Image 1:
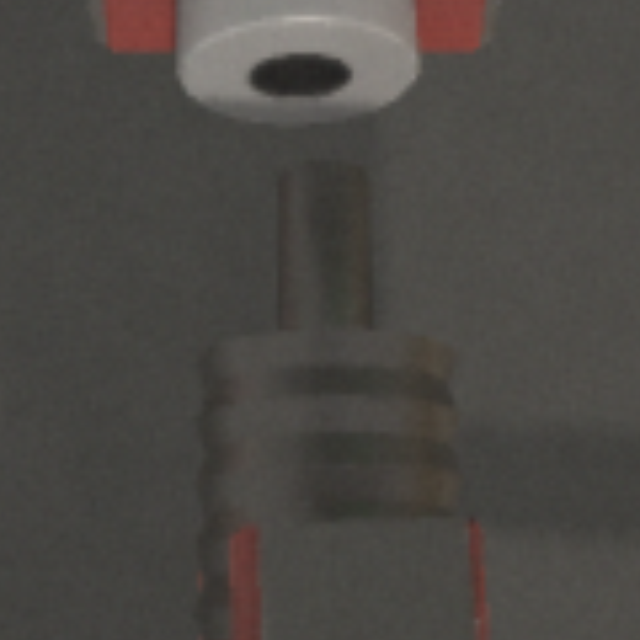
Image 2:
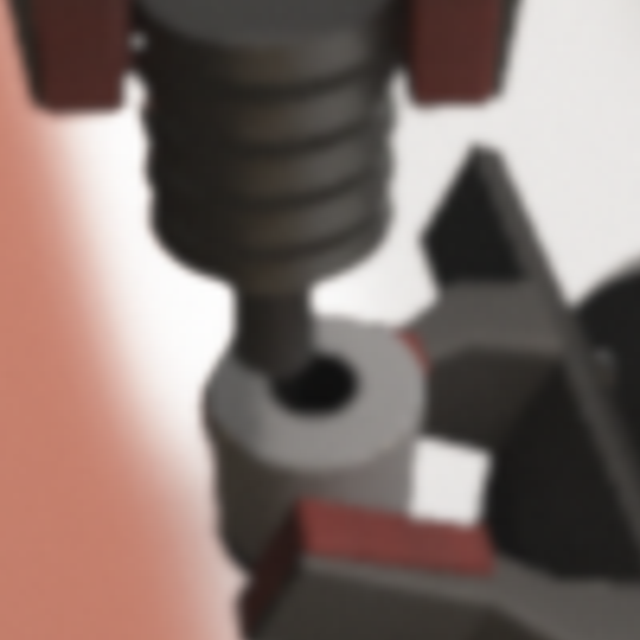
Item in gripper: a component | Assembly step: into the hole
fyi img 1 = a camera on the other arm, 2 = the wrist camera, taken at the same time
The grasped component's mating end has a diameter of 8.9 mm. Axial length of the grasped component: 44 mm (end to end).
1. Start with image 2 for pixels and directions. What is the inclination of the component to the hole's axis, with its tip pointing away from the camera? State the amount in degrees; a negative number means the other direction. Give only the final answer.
-1.5
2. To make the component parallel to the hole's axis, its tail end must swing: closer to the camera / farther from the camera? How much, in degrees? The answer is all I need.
closer, 1.5 deg
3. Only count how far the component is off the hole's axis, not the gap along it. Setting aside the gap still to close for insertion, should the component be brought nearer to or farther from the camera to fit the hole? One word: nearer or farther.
farther
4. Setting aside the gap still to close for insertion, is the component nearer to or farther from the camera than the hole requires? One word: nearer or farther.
nearer
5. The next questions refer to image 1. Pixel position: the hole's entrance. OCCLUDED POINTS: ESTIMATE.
(299, 77)
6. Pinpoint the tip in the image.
(323, 176)
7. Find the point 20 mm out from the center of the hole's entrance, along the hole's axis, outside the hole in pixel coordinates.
(308, 276)
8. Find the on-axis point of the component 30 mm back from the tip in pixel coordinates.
(329, 485)
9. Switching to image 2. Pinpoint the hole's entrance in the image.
(313, 383)
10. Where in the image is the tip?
(272, 347)
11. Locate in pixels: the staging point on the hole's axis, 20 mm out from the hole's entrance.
(314, 246)
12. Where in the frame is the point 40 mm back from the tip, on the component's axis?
(265, 17)
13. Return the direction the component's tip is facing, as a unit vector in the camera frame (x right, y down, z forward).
[0.01, 0.84, 0.54]
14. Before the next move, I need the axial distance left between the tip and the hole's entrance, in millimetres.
8.5 mm
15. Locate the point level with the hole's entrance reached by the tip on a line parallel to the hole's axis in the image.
(273, 402)
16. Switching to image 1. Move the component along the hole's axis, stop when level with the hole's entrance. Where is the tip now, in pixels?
(319, 96)
